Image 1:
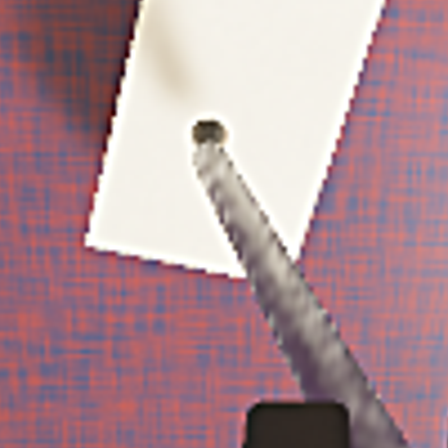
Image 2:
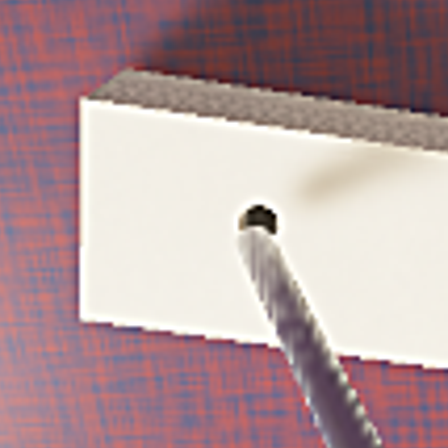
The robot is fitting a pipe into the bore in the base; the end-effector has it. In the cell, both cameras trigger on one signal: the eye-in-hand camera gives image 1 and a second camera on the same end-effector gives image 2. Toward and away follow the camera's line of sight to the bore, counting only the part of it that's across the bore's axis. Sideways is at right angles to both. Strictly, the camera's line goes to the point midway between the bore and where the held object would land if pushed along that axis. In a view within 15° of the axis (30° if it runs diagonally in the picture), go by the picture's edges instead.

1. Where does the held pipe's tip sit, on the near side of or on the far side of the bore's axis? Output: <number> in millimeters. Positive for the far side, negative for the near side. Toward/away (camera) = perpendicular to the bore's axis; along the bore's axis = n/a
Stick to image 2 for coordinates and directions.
+0.6

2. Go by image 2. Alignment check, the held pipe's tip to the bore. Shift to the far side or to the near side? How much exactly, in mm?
Near side, 0.6 mm

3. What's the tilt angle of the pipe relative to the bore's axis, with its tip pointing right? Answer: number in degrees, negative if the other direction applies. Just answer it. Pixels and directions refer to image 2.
-23
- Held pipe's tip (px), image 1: [209, 158]
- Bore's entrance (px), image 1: [208, 134]
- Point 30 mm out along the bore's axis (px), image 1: [198, 230]
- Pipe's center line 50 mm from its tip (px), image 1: [257, 245]
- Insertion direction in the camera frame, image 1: [0.00, -0.41, 0.91]
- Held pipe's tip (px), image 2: [254, 242]
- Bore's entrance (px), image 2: [259, 223]
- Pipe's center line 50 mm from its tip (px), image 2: [335, 405]
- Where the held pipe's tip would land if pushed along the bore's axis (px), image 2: [260, 227]
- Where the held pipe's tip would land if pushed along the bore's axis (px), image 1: [212, 134]

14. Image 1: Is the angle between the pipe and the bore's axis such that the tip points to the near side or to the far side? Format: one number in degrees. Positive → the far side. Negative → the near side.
+21

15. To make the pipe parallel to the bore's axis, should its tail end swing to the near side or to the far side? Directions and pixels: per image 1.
Far side
